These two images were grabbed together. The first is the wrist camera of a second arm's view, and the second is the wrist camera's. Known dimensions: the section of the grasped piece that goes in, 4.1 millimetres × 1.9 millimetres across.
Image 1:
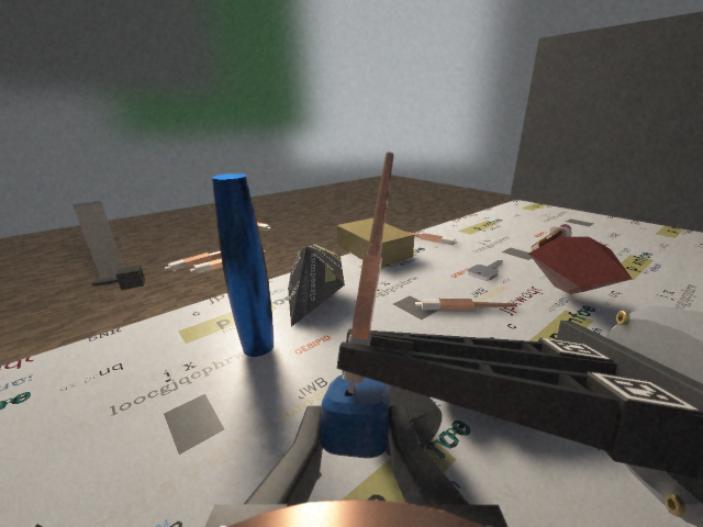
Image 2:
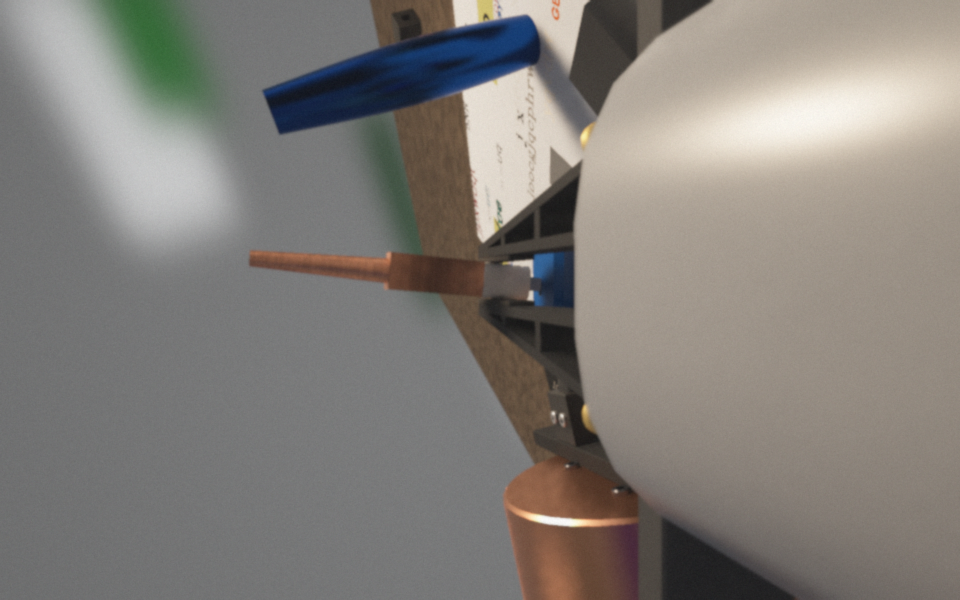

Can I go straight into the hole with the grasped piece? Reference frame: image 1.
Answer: No. Swing the grasped piece's back end 8 degrees to the left and 4 degrees nearer to the camera, pivoting on its tip. Move the grasped piece 1.0 mm to the left and 0.8 mm nearer to the camera. Then slide it straight in.
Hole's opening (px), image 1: [348, 393]
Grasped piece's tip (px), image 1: [351, 390]
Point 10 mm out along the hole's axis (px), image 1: [349, 363]
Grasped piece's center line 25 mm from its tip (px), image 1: [363, 316]
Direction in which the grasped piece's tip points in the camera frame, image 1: [-0.16, 0.99, 0.02]
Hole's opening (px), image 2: [539, 287]
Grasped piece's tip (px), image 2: [539, 284]
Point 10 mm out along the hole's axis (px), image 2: [507, 288]
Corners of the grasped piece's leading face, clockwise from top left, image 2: [538, 277], [541, 277], [540, 291], [537, 291]
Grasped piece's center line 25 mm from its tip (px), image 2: [459, 277]
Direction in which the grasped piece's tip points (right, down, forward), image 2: [0.93, 0.07, 0.36]
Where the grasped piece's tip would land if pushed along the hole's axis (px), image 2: [540, 284]
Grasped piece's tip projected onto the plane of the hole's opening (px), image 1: [351, 391]

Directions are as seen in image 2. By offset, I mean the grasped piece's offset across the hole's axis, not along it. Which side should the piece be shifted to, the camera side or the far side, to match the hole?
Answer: The far side, 0.9 mm.

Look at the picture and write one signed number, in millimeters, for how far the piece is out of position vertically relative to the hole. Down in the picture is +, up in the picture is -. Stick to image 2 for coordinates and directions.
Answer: -0.9 mm
